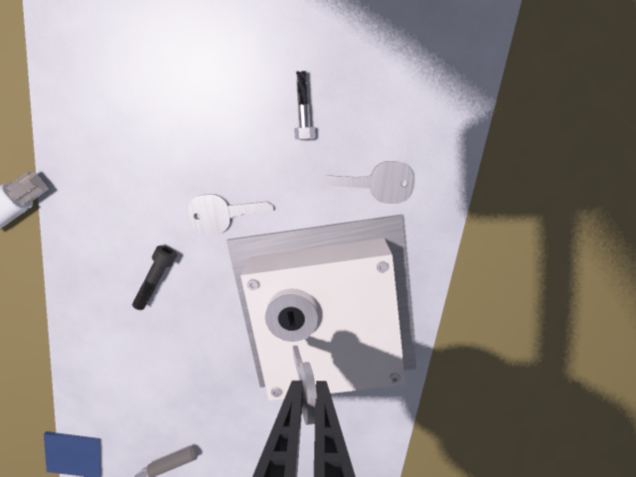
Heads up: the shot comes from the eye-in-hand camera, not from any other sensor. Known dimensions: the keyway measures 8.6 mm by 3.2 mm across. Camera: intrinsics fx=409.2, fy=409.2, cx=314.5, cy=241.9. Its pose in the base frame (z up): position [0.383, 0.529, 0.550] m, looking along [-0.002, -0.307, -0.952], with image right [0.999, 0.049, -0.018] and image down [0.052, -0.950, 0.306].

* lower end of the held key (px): (295,347)
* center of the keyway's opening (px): (291,318)
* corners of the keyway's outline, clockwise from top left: (286,311), (293,310), (296,326), (289,326)
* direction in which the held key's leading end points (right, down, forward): [-0.18, -0.27, 0.94]
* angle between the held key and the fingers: 12 degrees
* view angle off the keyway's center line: 29 degrees
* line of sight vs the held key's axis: 31 degrees
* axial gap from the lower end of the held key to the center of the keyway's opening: 8.1 mm
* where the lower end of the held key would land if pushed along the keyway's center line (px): (296,338)
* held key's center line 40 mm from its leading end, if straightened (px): (288,402)

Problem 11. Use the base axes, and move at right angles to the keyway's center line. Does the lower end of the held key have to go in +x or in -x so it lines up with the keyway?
-x

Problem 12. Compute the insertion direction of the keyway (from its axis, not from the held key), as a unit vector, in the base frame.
[0.00, 0.00, -1.00]

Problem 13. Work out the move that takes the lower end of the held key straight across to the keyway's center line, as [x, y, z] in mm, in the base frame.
[-2.8, 11.3, 0.0]

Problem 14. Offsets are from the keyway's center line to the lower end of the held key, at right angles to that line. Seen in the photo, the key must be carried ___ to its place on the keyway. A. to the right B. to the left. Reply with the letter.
B

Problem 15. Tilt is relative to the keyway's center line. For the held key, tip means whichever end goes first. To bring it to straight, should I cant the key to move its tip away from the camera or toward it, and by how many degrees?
Tip toward the camera, 3°

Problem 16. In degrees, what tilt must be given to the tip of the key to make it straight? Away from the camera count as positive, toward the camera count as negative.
-3°

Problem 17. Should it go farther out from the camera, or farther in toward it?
Farther in toward the camera, 11.0 mm.

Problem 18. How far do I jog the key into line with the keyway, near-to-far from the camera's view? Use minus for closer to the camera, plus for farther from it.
-11.0 mm

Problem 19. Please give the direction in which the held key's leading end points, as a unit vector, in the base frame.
[-0.20, -0.04, -0.98]

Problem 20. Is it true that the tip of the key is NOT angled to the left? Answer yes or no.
no
